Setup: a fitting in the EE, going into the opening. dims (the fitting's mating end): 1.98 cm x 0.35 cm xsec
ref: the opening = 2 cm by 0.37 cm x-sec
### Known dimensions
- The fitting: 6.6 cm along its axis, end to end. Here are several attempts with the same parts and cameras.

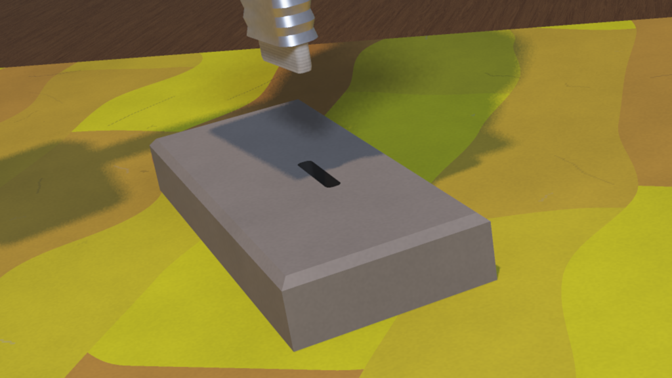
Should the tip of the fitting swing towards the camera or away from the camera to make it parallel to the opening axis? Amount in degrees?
0°
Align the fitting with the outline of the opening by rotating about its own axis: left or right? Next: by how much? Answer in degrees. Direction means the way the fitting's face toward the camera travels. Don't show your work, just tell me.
7° left
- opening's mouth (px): (318, 173)
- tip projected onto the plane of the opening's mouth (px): (307, 176)
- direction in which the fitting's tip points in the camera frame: [0.16, 0.91, 0.38]

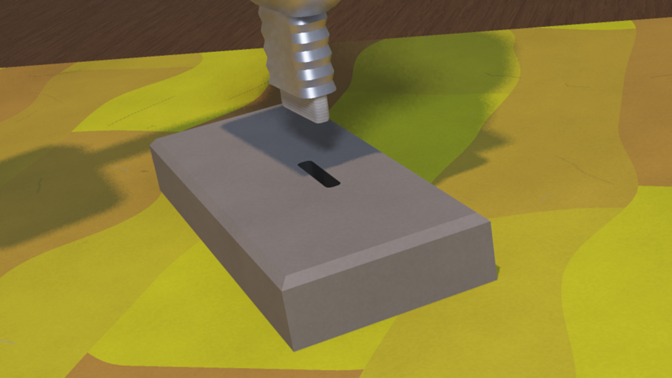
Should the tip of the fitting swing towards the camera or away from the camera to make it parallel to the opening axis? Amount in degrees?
0°
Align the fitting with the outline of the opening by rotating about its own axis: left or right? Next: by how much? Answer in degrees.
5° left
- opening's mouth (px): (318, 173)
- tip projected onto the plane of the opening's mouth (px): (314, 164)
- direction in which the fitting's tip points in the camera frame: [0.12, 0.92, 0.38]

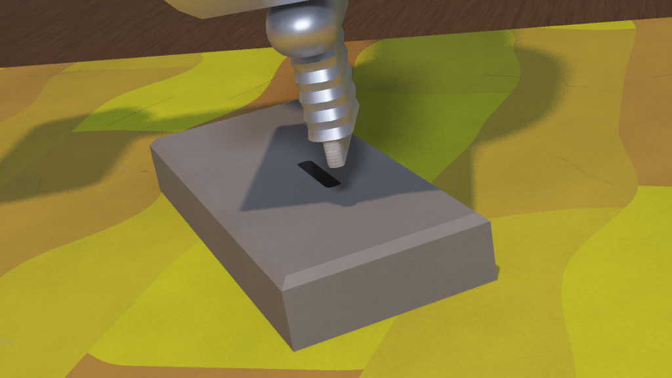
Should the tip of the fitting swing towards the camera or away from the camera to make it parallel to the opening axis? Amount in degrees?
1° towards
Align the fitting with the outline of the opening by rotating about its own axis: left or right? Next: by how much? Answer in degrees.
29° right
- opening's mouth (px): (318, 173)
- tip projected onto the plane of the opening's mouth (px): (348, 197)
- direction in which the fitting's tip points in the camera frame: [0.20, 0.90, 0.39]

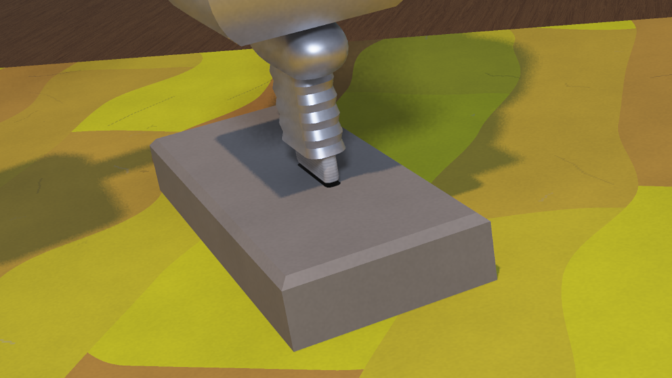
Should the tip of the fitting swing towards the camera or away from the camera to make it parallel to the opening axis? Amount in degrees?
0°
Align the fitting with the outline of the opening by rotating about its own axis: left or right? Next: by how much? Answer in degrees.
0°
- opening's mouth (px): (318, 173)
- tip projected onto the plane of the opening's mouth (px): (318, 173)
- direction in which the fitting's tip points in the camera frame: [0.16, 0.91, 0.38]

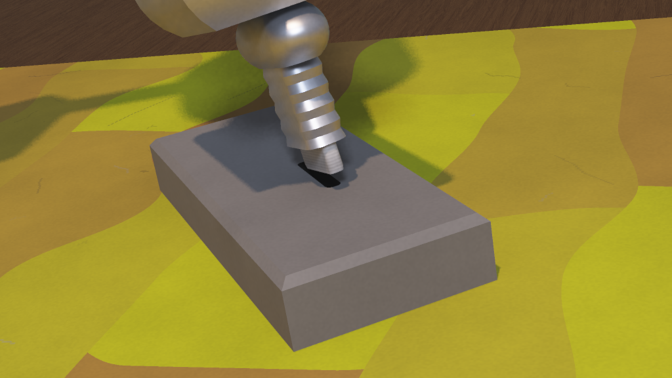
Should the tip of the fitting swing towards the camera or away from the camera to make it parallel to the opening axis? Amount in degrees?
11° away
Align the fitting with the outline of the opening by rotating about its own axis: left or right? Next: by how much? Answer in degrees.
1° right
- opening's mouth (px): (318, 173)
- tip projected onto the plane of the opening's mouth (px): (326, 180)
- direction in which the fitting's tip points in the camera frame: [0.31, 0.93, 0.20]

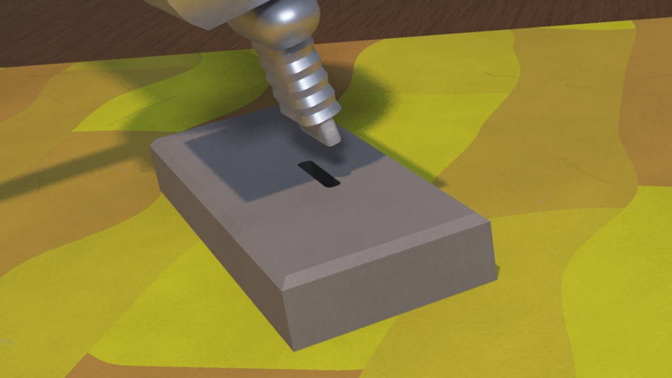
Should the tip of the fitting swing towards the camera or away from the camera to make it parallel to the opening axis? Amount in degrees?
2° towards
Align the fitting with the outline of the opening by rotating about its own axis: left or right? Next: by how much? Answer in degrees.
0°
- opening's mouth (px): (318, 173)
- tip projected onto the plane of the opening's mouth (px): (327, 171)
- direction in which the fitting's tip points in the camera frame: [0.36, 0.84, 0.39]

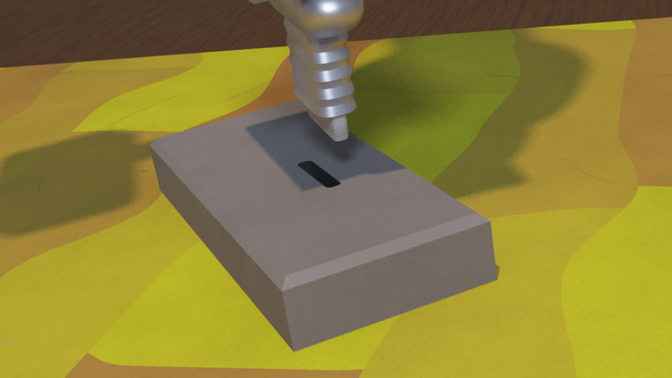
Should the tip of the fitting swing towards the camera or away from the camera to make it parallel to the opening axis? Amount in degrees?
5° towards
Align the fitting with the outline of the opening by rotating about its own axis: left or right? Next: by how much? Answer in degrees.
3° right
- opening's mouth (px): (318, 173)
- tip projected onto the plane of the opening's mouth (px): (335, 168)
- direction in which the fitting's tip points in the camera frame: [0.12, 0.89, 0.45]

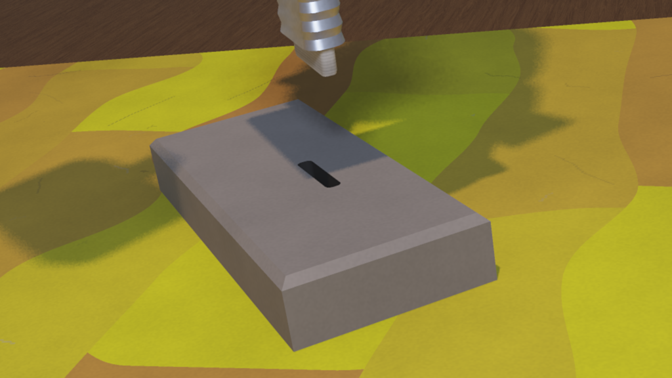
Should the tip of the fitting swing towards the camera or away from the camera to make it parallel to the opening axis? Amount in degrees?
4° towards
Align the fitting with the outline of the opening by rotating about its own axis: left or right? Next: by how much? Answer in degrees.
2° right
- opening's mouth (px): (318, 173)
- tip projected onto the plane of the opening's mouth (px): (333, 168)
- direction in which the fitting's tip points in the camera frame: [0.13, 0.89, 0.44]
